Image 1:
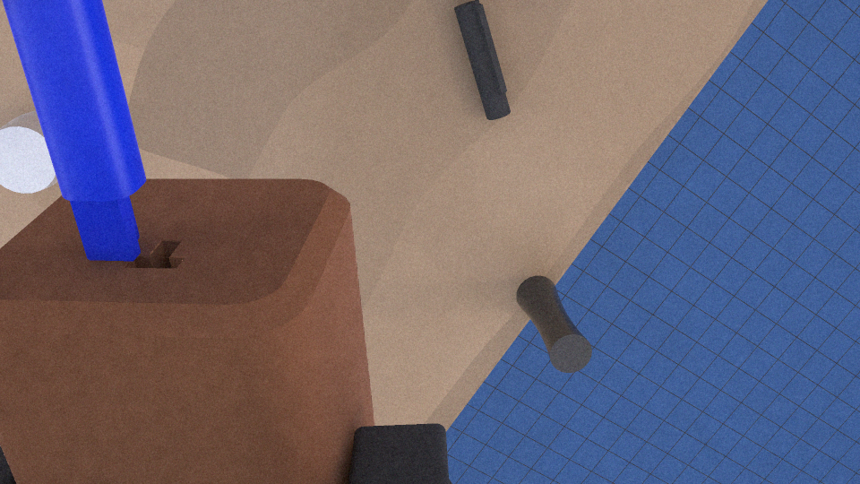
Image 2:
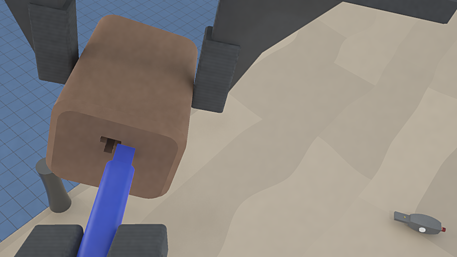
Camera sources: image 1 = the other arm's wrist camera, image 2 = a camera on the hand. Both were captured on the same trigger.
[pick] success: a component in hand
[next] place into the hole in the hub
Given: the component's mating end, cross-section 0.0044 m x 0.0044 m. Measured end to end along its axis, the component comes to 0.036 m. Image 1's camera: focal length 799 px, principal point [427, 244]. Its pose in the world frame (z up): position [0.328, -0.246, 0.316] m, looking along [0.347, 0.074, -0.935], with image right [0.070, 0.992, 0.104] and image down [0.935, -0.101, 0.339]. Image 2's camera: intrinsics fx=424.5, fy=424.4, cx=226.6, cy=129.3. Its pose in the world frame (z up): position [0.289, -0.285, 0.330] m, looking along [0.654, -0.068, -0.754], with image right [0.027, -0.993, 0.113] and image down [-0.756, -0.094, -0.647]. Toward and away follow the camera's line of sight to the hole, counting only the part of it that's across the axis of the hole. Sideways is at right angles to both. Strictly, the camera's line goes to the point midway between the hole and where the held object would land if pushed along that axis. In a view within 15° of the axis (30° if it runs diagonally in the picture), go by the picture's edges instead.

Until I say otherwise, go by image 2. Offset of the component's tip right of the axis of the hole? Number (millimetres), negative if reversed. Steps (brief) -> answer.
Tip at [124, 151], hole at [109, 145]
Gap along the axis ≈ 0.2 mm
Pushed straight in, it lands at [125, 151]
Its miss has a component of 16.4 px right
Scale that way ≈ 4.25 px/mm
Offset = 16.4 / 4.25 = 3.9 mm
=> 3.9
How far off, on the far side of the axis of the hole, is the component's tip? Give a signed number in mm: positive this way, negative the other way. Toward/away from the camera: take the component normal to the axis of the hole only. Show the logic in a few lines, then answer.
Image 2: tip at [124, 151], hole at [109, 145]
Image 1: tip at [122, 249], hole at [160, 253]
Let g be the gap along the axis, d the offset away from image 2's camera, and s the offset to the right in image 2
s ≈ 3.9 mm
In image 2 it looks 0.3 mm out along the axis: 0.7 g + 0.71 d - 0.02 s = 0.3
In image 1 it looks -3.1 mm across the axis (right is positive): 0.51 d - 0.86 s = -3.1
Solving: g = 0.0 mm, d = 0.5 mm
=> 0.5
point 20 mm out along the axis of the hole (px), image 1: [104, 29]
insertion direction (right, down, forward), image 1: [0.05, 0.87, 0.49]
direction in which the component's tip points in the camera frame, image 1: [0.05, 0.87, 0.49]
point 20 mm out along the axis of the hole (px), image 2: [87, 211]
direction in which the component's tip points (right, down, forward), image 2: [0.01, -0.64, 0.77]
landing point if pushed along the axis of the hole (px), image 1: [122, 250]
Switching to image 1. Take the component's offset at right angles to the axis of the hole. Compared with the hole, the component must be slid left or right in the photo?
Right
